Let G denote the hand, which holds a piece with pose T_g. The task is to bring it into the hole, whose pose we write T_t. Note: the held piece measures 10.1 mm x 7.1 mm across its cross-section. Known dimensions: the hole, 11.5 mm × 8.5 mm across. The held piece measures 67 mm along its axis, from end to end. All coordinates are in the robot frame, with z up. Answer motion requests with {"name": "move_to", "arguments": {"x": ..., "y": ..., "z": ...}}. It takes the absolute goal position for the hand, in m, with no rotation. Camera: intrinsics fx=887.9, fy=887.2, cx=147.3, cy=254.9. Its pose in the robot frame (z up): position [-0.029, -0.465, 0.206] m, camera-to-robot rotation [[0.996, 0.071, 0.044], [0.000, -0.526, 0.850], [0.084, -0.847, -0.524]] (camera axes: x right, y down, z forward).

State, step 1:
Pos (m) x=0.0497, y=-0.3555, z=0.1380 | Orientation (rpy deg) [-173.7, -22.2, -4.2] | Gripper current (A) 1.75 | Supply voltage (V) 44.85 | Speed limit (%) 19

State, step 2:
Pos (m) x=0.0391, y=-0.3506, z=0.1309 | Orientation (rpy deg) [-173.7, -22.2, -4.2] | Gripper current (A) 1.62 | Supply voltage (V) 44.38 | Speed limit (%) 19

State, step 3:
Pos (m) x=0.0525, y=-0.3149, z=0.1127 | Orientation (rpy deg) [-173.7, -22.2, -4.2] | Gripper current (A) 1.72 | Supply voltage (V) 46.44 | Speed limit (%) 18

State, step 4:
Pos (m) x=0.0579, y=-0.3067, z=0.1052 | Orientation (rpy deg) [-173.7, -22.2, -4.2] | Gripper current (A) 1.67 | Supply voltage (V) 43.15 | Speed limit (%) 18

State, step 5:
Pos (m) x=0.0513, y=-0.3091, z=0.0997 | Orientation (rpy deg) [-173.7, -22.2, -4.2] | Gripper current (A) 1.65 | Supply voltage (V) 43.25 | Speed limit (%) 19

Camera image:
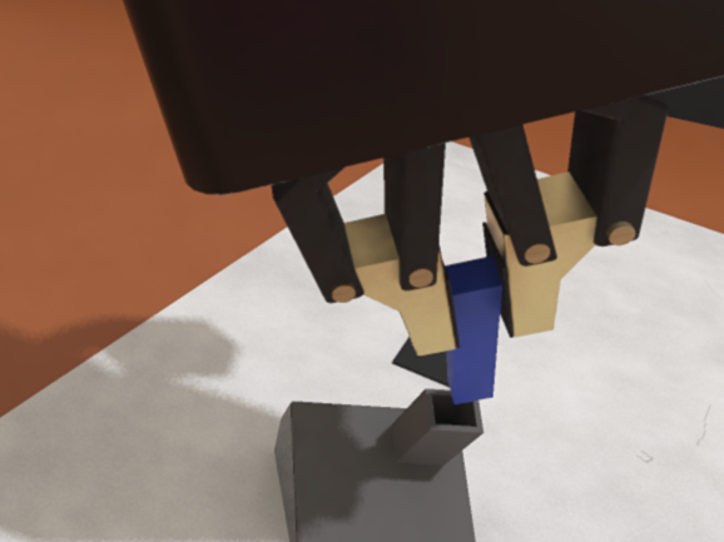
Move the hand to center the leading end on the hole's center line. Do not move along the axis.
{"name": "move_to", "arguments": {"x": 0.0495, "y": -0.3121, "z": 0.0981}}
